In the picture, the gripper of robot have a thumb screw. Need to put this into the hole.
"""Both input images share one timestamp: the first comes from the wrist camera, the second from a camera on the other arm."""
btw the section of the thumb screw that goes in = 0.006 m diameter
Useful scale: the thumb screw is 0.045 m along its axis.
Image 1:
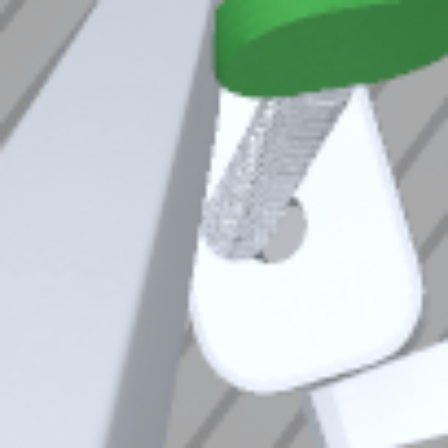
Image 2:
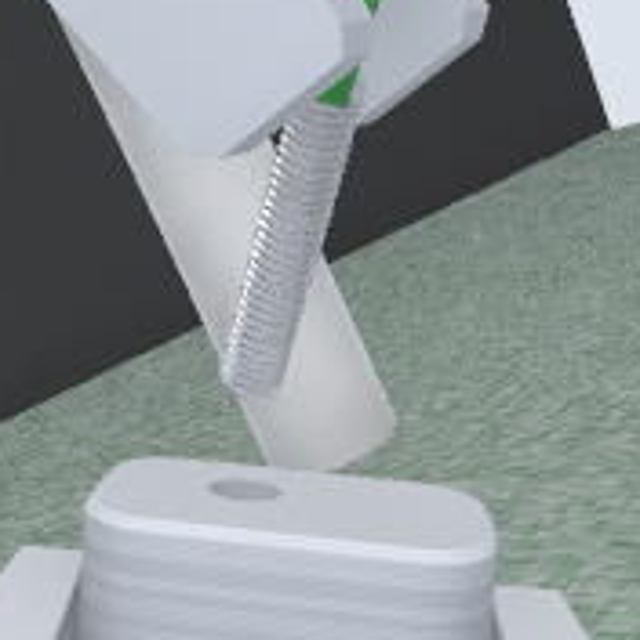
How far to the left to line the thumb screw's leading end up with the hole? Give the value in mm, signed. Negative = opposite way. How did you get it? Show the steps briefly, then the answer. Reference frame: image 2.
Tip at (249, 378), hole at (244, 490)
Gap along the axis ≈ 9.7 mm
Pushed straight in, it lands at (243, 482)
Its miss has a component of 1.9 px to the left
Scale that way ≈ 11.04 px/mm
Offset = 1.9 / 11.04 = 0.2 mm
Answer: -0.2
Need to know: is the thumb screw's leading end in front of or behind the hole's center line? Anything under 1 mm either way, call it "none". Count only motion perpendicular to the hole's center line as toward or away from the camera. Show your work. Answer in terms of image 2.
Tip at (249, 378), hole at (244, 490)
Gap along the axis ≈ 9.7 mm
Pushed straight in, it lands at (243, 482)
Its miss has a component of 8.0 px away from the viewer
Scale that way ≈ 3.14 px/mm
Offset = 8.0 / 3.14 = 2.5 mm
Answer: Behind
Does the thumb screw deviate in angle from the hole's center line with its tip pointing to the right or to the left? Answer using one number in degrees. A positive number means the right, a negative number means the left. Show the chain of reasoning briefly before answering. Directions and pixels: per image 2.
Tip at (249, 378)
30 mm back along its center line: (328, 93)
If it were straight, that would be at (270, 51)
The difference has a component of 58.2 px to the right
At about 11.71 px/mm, that's 58.2 / 11.71 = 5.0 mm
Its rear end leans asin(5.0 / 30) = 10° that way, so its tip points to the left
Answer: -10
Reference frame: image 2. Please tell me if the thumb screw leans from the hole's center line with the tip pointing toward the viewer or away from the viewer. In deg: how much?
24° away
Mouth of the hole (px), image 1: (270, 224)
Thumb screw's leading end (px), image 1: (233, 229)
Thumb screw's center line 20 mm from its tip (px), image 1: (286, 132)
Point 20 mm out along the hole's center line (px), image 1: (247, 206)
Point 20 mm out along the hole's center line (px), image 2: (258, 271)
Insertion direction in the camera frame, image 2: [-0.06, 1.00, 0.08]
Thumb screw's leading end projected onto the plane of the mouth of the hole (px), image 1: (245, 236)
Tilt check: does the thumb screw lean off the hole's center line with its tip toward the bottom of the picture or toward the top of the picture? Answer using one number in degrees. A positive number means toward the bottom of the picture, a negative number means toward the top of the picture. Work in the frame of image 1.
17
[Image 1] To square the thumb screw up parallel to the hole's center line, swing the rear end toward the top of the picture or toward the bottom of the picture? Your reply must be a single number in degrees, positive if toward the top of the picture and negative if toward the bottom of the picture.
-17
